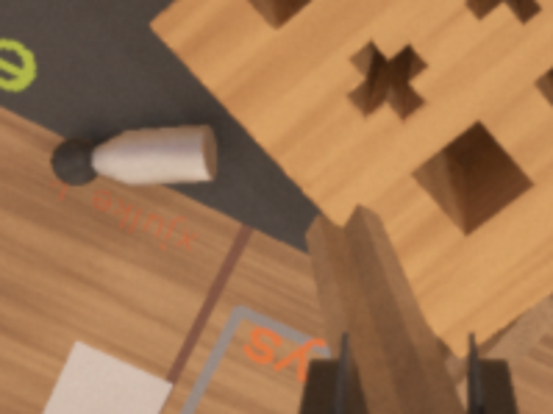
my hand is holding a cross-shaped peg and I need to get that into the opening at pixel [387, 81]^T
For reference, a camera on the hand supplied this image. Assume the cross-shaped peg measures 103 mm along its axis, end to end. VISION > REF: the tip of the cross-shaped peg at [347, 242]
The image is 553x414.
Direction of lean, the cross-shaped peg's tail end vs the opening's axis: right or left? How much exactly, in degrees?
right, 10 deg
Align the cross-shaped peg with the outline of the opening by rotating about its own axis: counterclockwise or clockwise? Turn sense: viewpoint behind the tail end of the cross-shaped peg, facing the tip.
clockwise
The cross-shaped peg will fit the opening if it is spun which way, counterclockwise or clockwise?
clockwise
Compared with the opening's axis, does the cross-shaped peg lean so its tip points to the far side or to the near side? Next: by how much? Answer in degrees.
far side, 7 deg
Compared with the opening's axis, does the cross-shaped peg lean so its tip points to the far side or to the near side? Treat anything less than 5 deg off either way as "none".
far side
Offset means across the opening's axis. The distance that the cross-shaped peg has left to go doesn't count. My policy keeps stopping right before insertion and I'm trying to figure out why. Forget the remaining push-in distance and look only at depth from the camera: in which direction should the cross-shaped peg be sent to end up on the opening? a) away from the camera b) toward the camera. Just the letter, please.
b
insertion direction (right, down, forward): [0.04, -0.35, 0.94]
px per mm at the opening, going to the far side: 4.2
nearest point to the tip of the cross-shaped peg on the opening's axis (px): [377, 122]
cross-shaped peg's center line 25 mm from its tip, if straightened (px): [335, 293]
